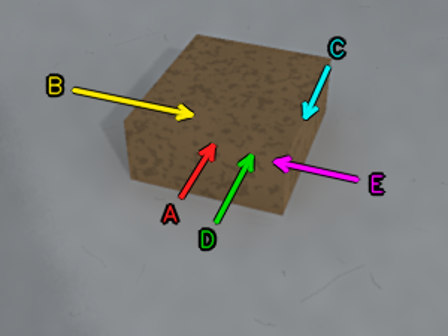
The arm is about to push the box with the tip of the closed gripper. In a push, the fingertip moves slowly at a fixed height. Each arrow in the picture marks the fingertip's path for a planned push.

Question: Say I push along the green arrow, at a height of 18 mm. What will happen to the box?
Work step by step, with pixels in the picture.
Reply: The push goes from [216, 221] to [250, 156].
In the picture, it goes mostly up.
The center of mass is at [235, 116].
The push's line passes right of the center of mass.
Pushing up, right of the center of mass, turns it counterclockwise.
Answer: It slides, and turns counterclockwise by about 10° (seen from above).
